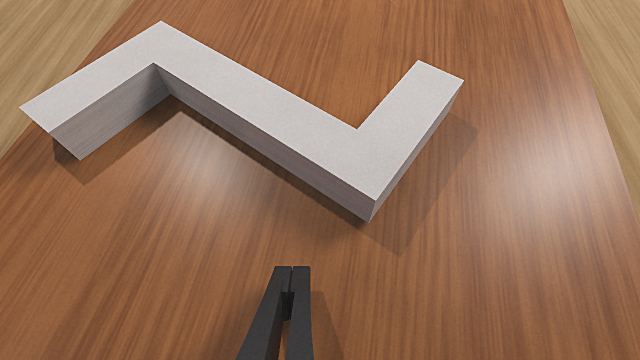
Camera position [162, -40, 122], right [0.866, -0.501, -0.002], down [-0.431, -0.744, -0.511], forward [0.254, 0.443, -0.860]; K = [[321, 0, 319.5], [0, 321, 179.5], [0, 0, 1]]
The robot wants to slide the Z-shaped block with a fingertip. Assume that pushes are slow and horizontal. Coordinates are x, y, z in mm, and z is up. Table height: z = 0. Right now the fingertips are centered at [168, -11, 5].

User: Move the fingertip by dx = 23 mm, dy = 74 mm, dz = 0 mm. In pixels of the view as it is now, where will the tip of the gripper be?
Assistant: [264, 117]

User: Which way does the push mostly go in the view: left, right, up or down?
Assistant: up

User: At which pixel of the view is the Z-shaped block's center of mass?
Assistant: [251, 109]

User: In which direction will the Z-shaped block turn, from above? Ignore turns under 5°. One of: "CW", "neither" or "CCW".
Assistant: CCW
